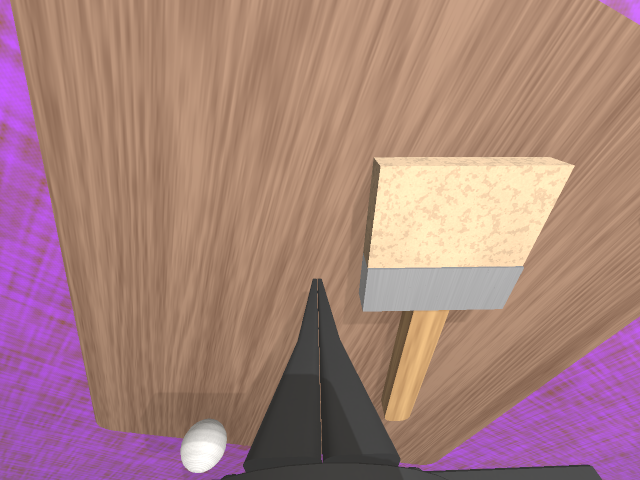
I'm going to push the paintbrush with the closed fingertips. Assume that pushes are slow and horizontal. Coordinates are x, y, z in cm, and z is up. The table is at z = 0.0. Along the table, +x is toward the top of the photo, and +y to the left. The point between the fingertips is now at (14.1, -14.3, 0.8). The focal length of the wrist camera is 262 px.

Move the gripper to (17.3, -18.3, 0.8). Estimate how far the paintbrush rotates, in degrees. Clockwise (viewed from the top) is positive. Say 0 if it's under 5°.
12

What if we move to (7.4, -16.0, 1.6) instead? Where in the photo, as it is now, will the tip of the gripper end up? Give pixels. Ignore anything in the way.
(347, 383)

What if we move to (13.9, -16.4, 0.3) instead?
(360, 284)

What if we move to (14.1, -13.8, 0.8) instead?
(309, 290)

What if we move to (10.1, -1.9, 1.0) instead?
(91, 351)

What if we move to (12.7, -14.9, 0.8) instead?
(330, 309)

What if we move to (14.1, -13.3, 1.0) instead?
(296, 292)
